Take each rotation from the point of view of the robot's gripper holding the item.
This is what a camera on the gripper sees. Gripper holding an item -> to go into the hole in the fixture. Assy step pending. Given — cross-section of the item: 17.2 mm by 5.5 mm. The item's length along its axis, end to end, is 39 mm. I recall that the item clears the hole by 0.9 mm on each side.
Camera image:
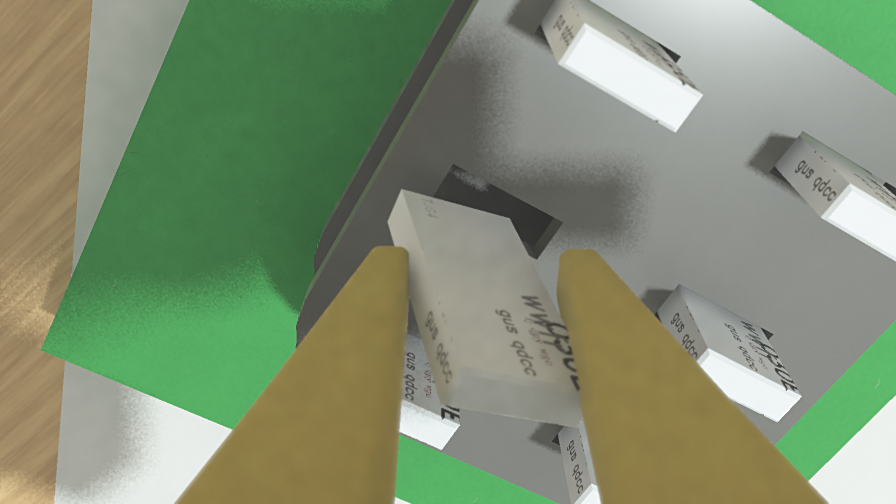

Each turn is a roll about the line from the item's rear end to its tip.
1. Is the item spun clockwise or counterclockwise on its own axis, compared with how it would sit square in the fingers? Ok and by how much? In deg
22° clockwise
